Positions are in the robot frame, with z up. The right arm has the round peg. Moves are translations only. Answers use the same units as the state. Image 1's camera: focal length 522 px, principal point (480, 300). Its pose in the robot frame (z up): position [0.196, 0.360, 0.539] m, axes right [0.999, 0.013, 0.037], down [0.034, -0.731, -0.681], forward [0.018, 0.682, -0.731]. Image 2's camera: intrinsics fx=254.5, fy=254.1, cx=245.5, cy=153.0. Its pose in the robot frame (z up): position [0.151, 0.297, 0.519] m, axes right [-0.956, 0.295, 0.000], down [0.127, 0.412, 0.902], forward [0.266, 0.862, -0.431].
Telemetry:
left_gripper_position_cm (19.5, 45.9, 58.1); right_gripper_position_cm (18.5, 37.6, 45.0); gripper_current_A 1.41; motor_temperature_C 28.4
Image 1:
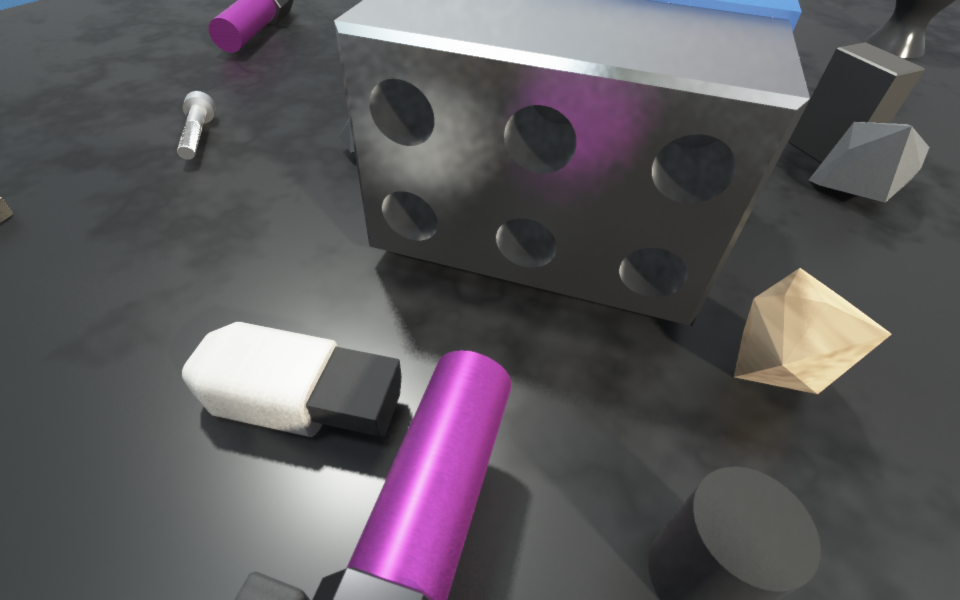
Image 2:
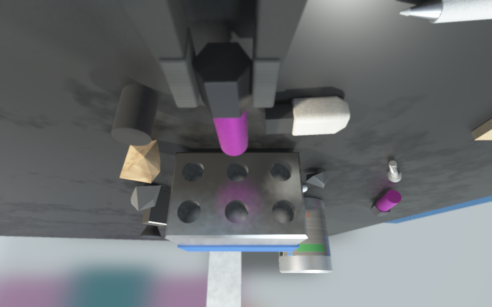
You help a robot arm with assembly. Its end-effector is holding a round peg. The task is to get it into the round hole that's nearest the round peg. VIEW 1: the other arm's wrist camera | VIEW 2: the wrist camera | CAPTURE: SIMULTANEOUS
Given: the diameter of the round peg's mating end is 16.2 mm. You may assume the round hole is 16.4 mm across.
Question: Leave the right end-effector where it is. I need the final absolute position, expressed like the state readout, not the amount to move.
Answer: (18.5, 37.6, 45.0)
